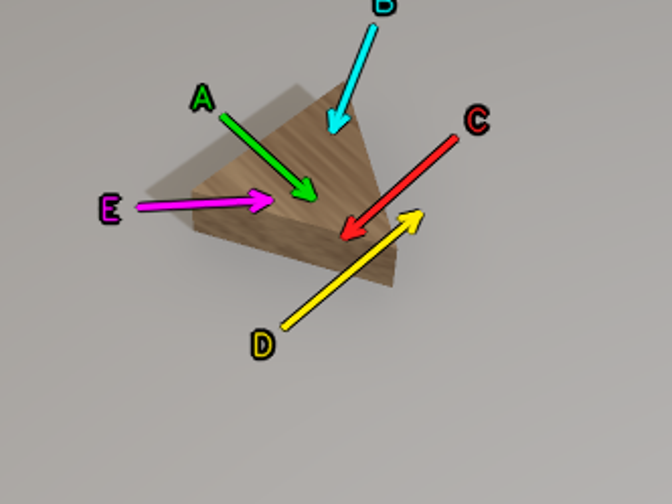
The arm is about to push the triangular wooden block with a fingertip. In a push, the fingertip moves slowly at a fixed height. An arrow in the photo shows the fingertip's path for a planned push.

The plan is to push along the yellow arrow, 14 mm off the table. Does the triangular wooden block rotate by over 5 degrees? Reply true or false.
true
